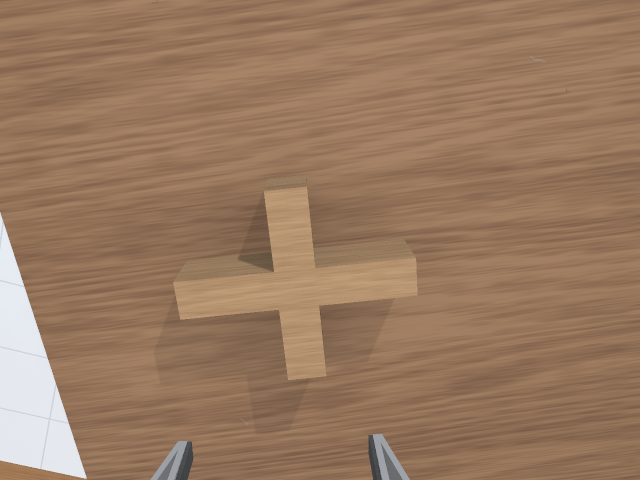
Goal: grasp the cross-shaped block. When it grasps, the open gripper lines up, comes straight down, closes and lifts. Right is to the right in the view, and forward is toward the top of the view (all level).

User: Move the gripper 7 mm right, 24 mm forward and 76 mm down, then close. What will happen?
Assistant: A finger hits the cross-shaped block on the way in.
